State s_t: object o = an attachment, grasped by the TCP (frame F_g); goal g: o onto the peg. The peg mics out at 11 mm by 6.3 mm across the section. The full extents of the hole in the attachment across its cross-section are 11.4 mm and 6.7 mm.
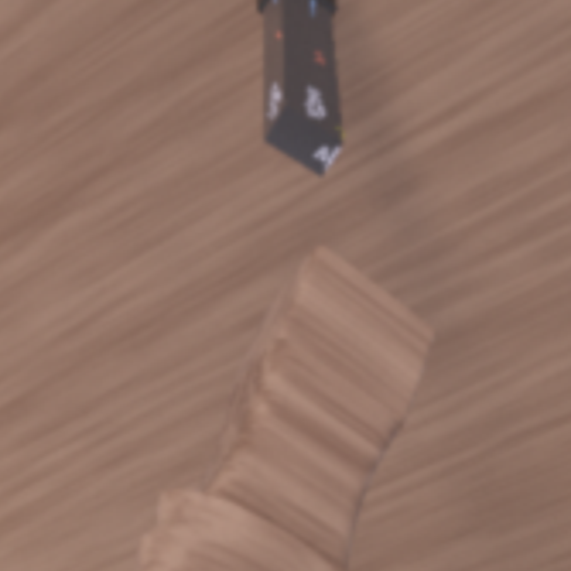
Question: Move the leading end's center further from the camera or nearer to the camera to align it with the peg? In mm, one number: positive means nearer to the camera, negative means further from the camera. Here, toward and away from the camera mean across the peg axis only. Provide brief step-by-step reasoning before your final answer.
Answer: Leading end at (350, 320), peg at (303, 142)
Gap along the axis ≈ 32.6 mm
Pushed straight on, it lands at (340, 207)
Its miss has a component of 68.7 px further from the camera
Scale that way ≈ 6.27 px/mm
Offset = 68.7 / 6.27 = 11.0 mm
=> 11.0
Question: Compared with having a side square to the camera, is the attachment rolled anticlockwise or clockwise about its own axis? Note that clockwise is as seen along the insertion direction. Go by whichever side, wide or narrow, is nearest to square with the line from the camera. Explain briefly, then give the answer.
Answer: Across its leading end, its midline runs from (290, 277) to (406, 361)
Square to the camera, that would run from (283, 291) to (416, 349)
So it's rolled about 17° clockwise
=> clockwise
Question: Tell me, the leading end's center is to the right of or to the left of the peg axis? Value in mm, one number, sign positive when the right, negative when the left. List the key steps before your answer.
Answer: Leading end at (350, 320), peg at (303, 142)
Gap along the axis ≈ 32.6 mm
Pushed straight on, it lands at (340, 207)
Its miss has a component of 32.3 px to the right
Scale that way ≈ 6.24 px/mm
Offset = 32.3 / 6.24 = 5.2 mm
=> 5.2
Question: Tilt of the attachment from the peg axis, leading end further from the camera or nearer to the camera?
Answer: nearer
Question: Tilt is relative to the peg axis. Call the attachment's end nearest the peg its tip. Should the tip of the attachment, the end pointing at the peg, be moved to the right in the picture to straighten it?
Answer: No
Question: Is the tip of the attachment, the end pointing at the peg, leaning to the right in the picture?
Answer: Yes
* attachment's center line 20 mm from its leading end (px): (309, 421)
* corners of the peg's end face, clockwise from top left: (284, 104), (343, 143), (321, 177), (263, 141)
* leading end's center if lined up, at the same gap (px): (309, 253)
